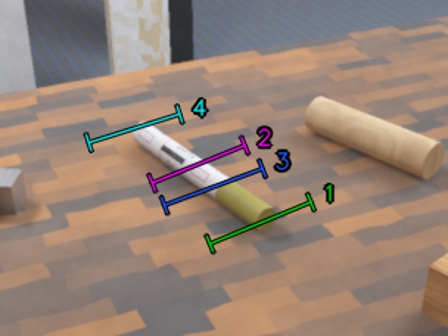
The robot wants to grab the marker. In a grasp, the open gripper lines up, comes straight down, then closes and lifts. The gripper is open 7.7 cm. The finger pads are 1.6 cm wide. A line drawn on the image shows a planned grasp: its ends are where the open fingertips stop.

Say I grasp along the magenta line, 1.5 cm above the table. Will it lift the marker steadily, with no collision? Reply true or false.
false
